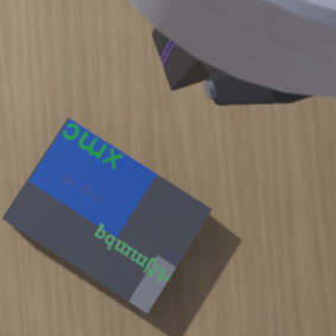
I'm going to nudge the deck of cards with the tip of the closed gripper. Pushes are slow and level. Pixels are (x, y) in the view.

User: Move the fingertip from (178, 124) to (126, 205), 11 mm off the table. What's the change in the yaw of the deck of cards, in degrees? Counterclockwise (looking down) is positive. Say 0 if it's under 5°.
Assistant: -18
